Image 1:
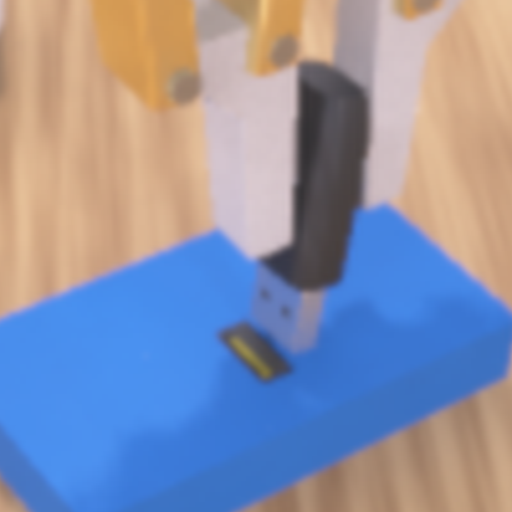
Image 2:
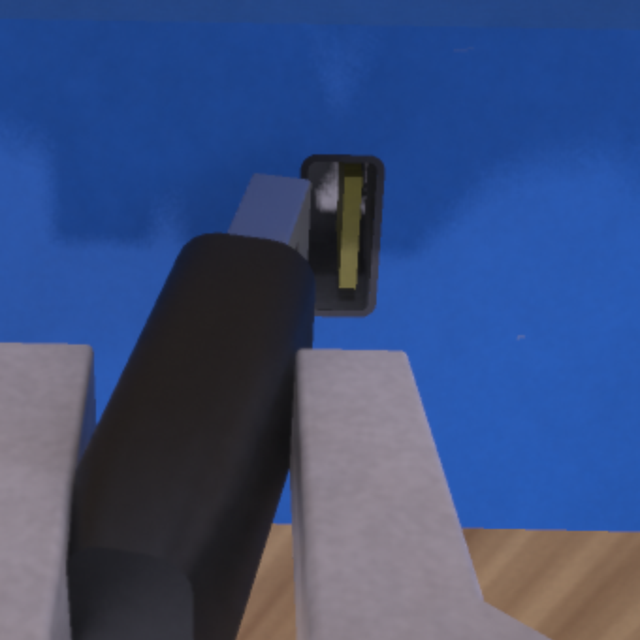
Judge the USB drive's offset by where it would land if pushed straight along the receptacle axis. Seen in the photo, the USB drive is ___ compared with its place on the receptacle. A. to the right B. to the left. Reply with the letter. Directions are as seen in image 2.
B

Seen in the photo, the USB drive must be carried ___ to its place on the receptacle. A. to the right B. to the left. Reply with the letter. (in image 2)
A

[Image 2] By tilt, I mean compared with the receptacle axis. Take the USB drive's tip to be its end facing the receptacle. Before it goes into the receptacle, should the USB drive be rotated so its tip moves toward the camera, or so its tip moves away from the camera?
It should be rotated so its tip moves away from the camera.

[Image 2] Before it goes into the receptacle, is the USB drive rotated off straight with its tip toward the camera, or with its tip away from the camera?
It's rotated with its tip toward the camera.

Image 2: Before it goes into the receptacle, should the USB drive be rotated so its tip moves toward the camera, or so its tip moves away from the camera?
It should be rotated so its tip moves away from the camera.

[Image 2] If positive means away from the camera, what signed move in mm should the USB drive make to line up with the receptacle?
+0.8 mm

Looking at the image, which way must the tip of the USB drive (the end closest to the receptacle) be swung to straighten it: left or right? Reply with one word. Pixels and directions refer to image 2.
left
